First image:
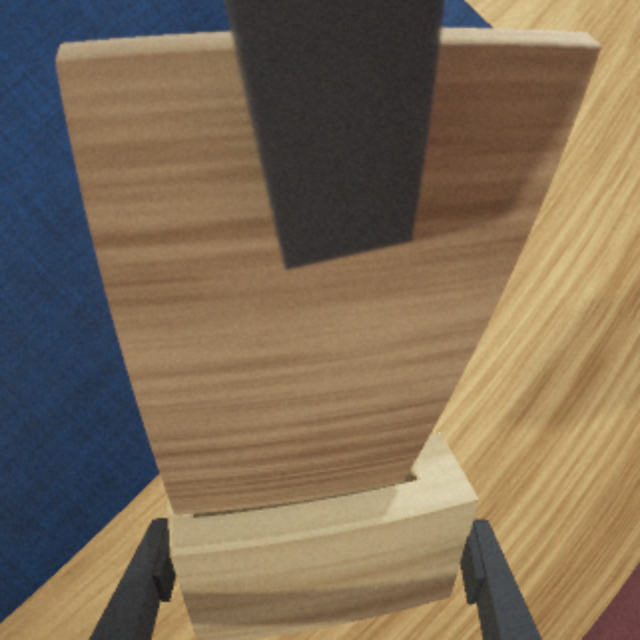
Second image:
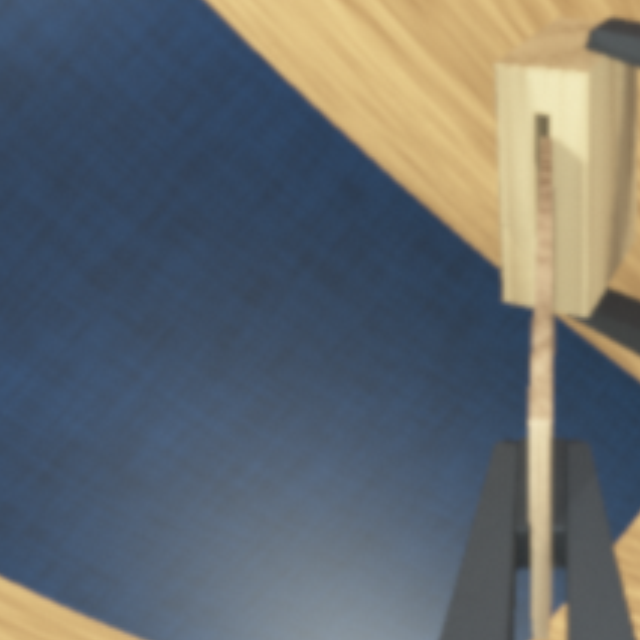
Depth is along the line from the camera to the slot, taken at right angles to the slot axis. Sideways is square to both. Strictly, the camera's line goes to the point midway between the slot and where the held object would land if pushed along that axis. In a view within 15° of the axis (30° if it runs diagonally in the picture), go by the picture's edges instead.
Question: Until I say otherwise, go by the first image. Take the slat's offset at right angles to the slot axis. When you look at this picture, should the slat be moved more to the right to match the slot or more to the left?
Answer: right

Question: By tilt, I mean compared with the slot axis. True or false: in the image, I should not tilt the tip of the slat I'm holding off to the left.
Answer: True

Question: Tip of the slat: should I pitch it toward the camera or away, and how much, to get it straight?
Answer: Toward, 20°

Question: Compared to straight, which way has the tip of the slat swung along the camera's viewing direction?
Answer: Away from the camera

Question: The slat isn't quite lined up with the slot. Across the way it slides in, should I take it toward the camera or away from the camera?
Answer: away

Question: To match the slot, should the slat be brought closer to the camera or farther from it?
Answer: Farther

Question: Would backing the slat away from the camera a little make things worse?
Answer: No
